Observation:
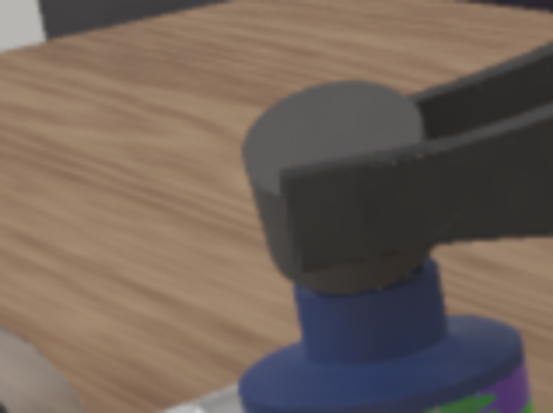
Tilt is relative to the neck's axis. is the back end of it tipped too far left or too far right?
left
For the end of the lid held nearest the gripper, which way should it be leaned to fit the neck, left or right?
right
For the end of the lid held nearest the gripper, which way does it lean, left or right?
left
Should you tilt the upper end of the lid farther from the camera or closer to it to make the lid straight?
farther
